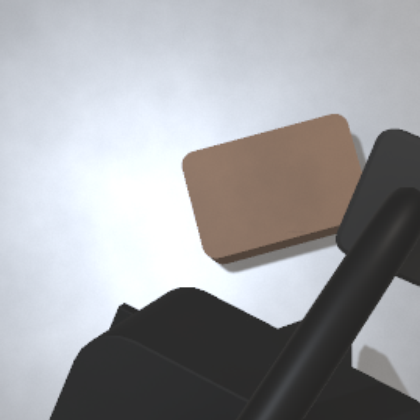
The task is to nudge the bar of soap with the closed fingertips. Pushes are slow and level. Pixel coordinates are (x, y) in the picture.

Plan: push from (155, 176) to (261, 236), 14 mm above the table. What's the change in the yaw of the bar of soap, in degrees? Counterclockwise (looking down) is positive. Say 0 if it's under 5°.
31
